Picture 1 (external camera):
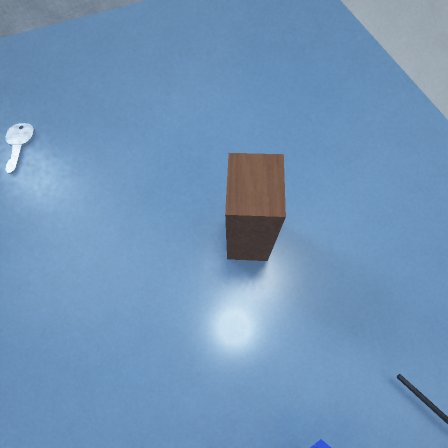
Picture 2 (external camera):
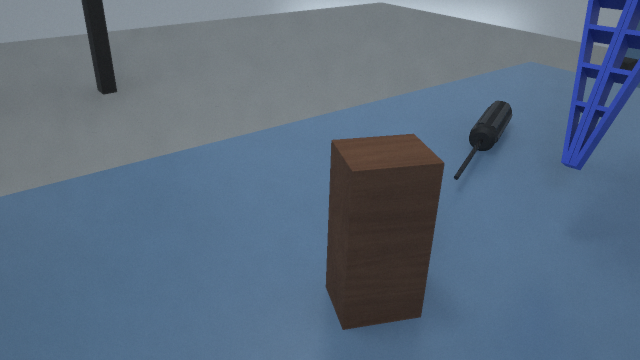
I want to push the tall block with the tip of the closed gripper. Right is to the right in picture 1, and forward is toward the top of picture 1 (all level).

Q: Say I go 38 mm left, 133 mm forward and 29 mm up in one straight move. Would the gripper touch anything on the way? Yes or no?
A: Yes
